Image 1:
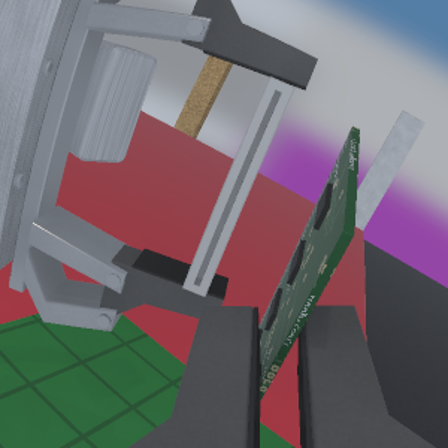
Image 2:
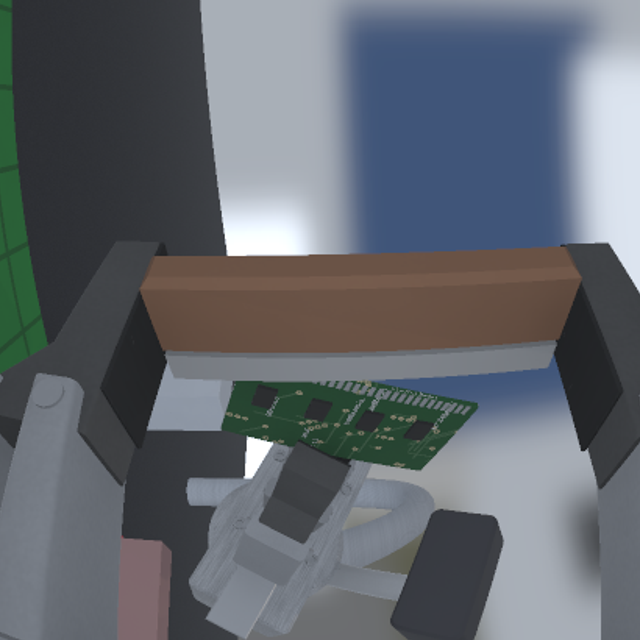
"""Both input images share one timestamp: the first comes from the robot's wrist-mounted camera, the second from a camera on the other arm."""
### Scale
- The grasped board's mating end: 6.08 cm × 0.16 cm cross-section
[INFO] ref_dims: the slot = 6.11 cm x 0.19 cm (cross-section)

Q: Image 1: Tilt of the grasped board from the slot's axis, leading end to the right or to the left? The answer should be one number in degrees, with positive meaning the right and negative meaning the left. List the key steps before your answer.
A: Leading end at x=301, y=243
30 mm back along its center line: x=280, y=341
If it were straight, that would be at x=309, y=299
The difference has a component of 27.9 px to the left
At about 5.79 px/mm, that's 27.9 / 5.79 = 4.8 mm
Its rear end leans asin(4.8 / 30) = 9° that way, so its leading end points to the right
Answer: 9

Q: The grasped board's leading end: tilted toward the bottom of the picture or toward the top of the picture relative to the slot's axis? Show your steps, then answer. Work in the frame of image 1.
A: Leading end at x=301, y=243
30 mm back along its center line: x=280, y=341
If it were straight, that would be at x=309, y=299
The difference has a component of 47.1 px toward the bottom of the picture
At about 5.16 px/mm, that's 47.1 / 5.16 = 9.1 mm
Its rear end leans asin(9.1 / 30) = 18° that way, so its leading end points toward the top of the picture
Answer: up

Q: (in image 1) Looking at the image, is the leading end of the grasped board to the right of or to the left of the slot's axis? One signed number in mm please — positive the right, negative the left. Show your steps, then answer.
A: Leading end at x=301, y=243, slot at x=234, y=192
Gap along the axis ≈ 30.5 mm
Pushed straight in, it lands at x=296, y=209
Its miss has a component of 61.6 px to the right
Scale that way ≈ 3.59 px/mm
Offset = 61.6 / 3.59 = 17.2 mm
Answer: 17.2

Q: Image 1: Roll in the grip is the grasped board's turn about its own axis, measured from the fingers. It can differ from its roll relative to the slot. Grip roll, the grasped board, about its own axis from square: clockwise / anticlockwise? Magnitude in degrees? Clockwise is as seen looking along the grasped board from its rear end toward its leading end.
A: clockwise, 19°

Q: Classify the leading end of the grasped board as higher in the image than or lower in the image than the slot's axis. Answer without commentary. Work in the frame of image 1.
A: lower

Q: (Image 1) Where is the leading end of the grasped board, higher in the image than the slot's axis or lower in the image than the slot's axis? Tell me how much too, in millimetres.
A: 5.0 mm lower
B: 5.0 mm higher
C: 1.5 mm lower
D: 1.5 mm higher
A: A

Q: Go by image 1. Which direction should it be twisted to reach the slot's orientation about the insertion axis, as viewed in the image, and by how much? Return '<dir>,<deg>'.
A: clockwise,3

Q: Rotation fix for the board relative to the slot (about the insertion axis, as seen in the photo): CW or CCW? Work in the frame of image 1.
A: CW
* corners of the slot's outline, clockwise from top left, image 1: x=274, y=92, x=280, y=94, x=200, y=284, x=194, y=282
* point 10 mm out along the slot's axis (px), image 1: x=231, y=200
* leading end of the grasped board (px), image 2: x=368, y=382
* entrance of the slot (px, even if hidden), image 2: x=362, y=364
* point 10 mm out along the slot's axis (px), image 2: x=361, y=396
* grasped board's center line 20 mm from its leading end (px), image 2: x=341, y=424
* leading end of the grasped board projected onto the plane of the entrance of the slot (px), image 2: x=370, y=294
